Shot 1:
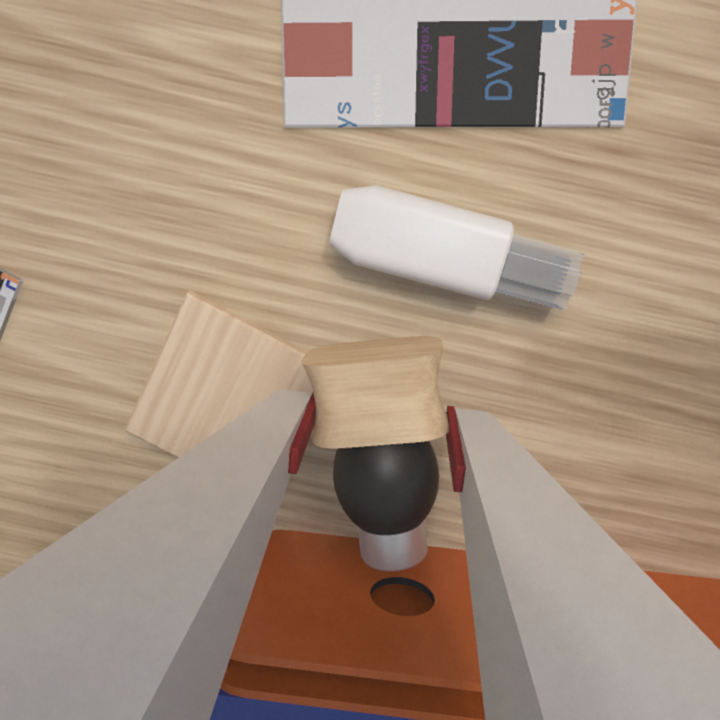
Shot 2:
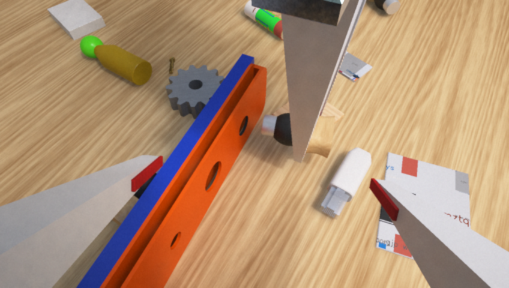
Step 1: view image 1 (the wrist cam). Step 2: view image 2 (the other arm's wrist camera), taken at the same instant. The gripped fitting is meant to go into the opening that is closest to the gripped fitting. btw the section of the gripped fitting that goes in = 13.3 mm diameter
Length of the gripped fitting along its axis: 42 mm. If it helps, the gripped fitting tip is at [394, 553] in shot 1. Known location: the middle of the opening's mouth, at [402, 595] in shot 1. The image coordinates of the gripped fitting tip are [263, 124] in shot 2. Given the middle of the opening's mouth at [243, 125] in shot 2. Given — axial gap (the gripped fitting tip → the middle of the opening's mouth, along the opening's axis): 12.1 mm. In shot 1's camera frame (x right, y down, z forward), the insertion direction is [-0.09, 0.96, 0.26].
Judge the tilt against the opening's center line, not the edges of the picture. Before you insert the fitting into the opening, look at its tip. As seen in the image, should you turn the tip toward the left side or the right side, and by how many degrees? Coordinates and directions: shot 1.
The left side, 11 degrees

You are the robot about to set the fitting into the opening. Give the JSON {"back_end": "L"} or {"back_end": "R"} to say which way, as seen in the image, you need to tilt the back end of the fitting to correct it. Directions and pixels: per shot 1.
{"back_end": "R"}

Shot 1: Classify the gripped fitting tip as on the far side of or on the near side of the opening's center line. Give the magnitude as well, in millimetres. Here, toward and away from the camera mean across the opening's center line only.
Near side, 4.4 mm
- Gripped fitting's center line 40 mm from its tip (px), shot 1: [373, 358]
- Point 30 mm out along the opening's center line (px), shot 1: [418, 463]
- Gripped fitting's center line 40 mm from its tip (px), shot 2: [328, 136]
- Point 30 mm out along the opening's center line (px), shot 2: [288, 141]
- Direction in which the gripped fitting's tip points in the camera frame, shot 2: [-0.98, -0.19, 0.11]
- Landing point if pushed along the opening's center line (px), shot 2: [245, 118]
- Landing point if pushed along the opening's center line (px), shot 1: [388, 606]
